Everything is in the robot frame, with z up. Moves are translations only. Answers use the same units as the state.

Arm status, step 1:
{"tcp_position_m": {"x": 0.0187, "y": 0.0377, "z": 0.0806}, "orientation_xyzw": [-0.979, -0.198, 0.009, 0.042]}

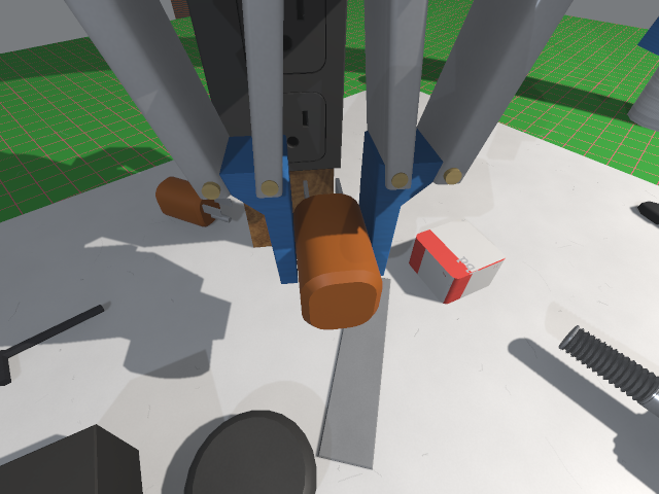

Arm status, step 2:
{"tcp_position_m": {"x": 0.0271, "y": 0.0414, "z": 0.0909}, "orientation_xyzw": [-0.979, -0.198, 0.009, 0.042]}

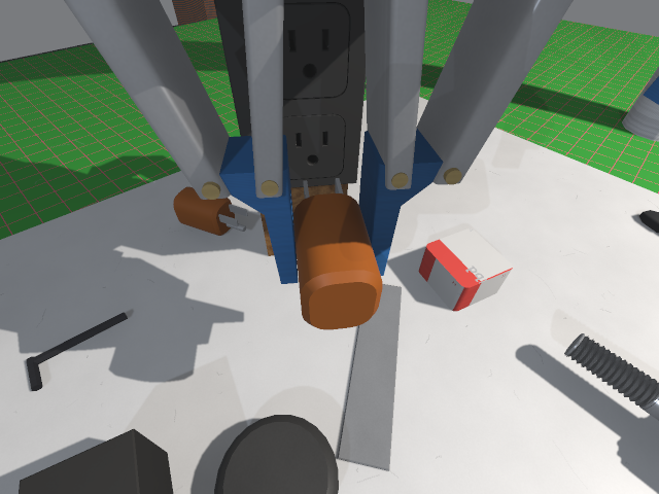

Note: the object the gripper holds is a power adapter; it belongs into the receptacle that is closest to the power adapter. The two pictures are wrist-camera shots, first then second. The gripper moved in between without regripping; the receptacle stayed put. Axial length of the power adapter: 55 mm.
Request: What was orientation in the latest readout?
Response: [-0.979, -0.198, 0.009, 0.042]
